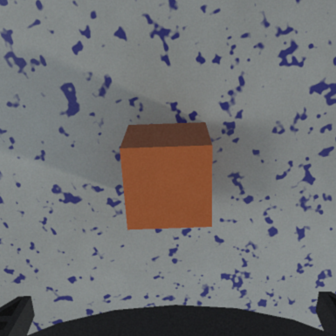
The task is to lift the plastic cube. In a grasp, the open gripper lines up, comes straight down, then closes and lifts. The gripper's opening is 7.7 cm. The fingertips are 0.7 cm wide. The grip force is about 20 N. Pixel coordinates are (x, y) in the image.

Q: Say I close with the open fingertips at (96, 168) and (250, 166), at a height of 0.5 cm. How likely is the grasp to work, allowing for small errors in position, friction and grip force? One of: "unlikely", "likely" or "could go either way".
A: likely
